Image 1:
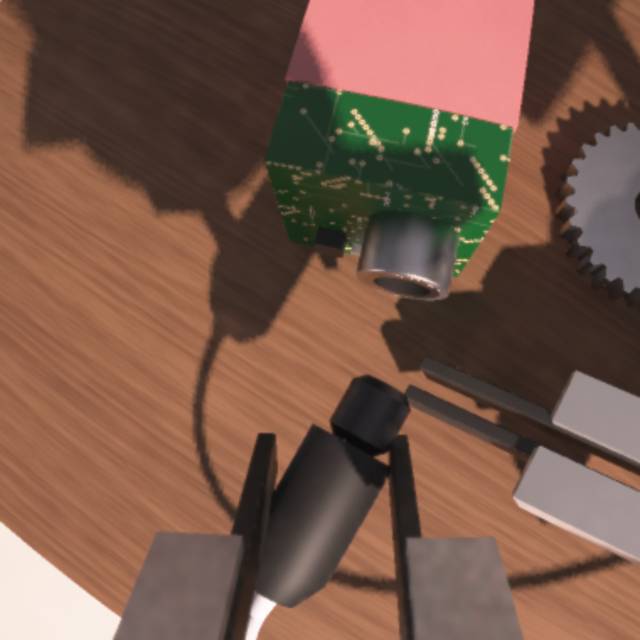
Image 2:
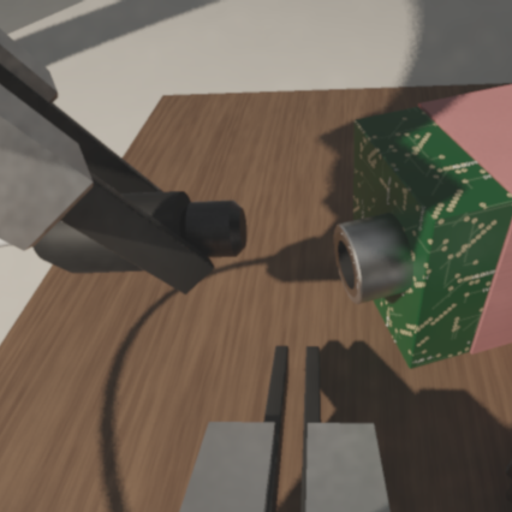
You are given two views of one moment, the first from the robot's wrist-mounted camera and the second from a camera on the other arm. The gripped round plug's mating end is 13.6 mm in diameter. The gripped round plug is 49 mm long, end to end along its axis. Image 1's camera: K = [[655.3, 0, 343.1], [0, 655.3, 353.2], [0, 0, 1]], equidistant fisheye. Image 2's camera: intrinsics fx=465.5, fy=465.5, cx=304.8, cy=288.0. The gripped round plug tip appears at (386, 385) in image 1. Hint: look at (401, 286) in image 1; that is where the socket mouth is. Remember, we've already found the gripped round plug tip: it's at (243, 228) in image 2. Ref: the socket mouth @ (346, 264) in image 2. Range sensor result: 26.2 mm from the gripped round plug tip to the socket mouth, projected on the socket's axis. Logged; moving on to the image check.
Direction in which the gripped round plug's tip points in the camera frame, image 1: [0.49, -0.86, 0.11]
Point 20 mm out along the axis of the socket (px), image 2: (277, 282)
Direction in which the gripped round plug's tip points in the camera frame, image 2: [1.00, -0.03, -0.05]
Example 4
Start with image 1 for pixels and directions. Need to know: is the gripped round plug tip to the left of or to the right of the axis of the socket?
Right
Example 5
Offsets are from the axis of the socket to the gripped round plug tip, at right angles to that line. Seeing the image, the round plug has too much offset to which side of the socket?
The right
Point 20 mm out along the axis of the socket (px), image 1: (384, 366)
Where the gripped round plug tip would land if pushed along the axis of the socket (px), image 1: (412, 264)
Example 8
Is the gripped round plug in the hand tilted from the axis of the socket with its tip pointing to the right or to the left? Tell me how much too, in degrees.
Right, 17°
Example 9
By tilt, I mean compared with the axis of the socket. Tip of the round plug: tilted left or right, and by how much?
Right by 17°
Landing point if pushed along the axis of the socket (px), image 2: (346, 204)
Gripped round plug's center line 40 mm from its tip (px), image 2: (81, 234)
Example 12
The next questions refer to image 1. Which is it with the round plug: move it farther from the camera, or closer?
Move it farther from the camera, 21.4 mm.
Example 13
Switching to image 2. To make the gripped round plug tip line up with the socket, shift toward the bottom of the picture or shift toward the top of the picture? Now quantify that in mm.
Down, 15.5 mm
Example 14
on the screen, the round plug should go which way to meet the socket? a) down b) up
a
